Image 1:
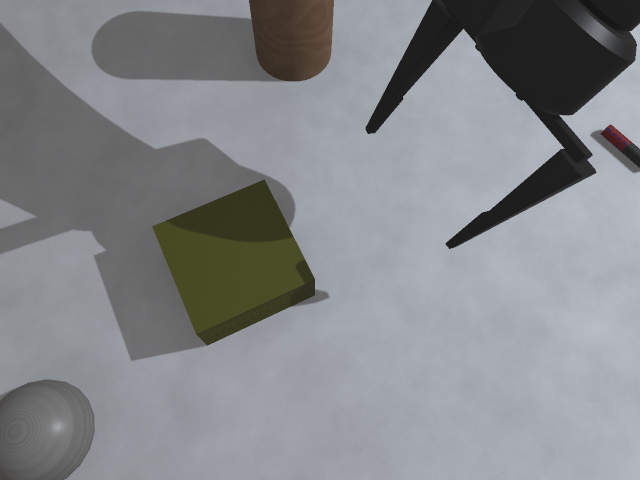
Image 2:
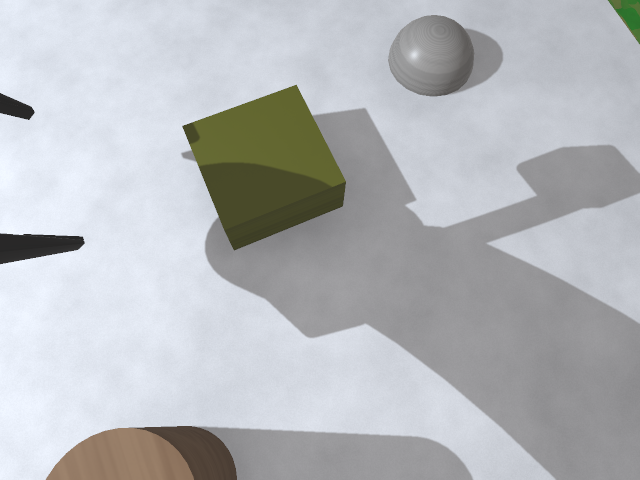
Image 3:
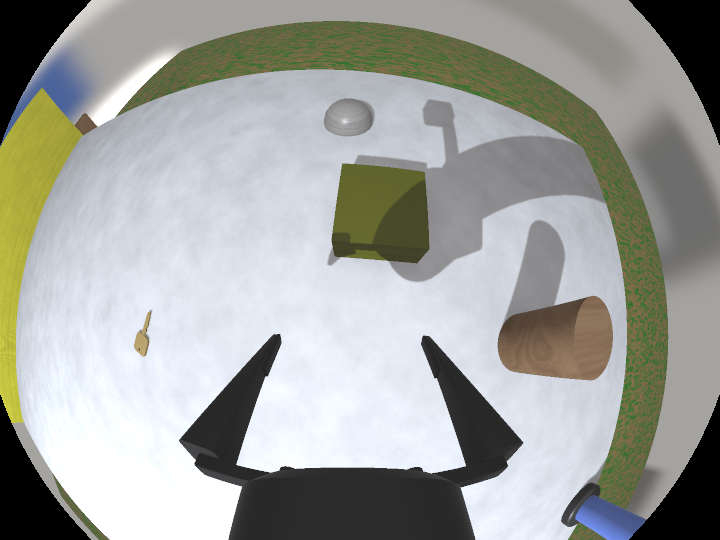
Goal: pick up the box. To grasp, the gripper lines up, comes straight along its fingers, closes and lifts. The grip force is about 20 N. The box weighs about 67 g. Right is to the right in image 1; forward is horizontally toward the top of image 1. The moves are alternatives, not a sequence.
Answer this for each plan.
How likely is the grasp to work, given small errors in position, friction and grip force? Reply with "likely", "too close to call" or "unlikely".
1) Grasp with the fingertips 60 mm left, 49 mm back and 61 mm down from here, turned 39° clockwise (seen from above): unlikely
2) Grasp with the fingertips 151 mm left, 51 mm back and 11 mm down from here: unlikely
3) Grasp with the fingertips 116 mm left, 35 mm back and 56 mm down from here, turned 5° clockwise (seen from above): likely
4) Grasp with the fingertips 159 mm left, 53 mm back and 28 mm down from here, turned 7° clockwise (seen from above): unlikely
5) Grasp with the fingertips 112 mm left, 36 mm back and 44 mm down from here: likely
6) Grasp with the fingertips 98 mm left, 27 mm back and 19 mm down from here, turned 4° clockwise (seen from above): unlikely
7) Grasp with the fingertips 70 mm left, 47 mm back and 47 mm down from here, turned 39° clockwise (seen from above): unlikely
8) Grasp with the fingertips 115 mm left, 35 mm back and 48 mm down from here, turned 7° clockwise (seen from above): likely
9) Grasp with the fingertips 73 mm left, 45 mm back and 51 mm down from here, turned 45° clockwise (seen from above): unlikely
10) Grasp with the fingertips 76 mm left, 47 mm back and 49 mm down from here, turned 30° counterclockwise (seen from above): unlikely
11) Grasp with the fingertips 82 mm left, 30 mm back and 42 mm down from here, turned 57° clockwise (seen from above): unlikely
